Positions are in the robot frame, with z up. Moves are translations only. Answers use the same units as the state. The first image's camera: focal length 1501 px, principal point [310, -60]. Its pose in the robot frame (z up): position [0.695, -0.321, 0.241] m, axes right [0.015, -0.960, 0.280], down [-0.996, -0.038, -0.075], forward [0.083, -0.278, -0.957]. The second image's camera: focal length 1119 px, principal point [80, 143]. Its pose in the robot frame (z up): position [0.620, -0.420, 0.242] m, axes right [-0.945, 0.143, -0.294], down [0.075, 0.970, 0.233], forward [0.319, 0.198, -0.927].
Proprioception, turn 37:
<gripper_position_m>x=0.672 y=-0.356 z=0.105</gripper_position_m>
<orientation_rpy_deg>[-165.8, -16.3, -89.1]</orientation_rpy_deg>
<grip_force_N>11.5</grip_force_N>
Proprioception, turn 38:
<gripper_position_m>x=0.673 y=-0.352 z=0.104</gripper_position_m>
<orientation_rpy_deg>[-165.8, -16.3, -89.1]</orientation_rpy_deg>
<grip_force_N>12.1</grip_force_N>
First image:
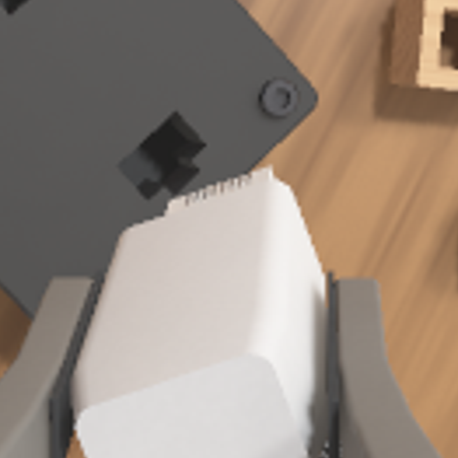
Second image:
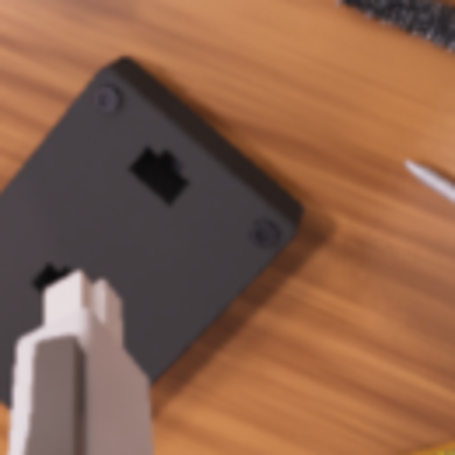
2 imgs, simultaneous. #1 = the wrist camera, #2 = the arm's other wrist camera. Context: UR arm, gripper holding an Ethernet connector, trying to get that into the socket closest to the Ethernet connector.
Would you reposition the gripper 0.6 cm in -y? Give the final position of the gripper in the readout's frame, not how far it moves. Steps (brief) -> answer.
Now at x=0.673 y=-0.352 z=0.104
Move by x=0.000 y=-0.006 z=0.000
x: 0.673 + 0.000 = 0.673
y: -0.352 - 0.006 = -0.358
z: 0.104 + 0.000 = 0.104
Answer: x=0.673 y=-0.358 z=0.104

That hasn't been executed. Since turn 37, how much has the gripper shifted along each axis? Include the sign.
x=0.001 y=0.004 z=-0.001

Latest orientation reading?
[-165.8, -16.3, -89.1]
